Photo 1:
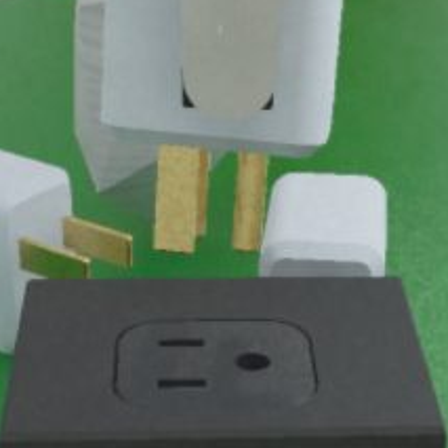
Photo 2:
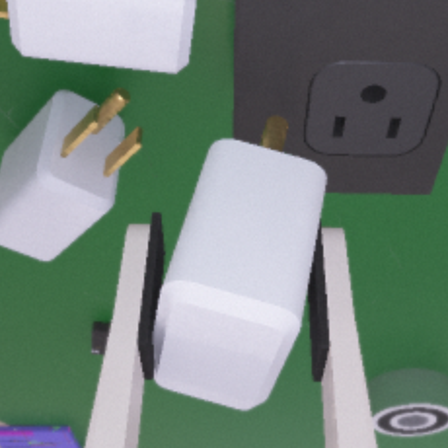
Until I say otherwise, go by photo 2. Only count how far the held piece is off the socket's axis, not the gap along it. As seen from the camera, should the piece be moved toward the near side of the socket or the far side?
far
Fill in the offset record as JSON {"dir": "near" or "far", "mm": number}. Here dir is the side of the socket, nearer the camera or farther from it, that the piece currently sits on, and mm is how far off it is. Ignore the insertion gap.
{"dir": "near", "mm": 3}
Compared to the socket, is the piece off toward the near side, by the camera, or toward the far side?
Toward the near side, 3 mm.
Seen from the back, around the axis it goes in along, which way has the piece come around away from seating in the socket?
Clockwise
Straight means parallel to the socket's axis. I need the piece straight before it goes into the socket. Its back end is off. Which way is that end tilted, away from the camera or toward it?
Toward the camera.
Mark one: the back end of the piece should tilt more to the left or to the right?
right
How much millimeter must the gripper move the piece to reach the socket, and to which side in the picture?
22 mm to the right
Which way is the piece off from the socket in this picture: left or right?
left
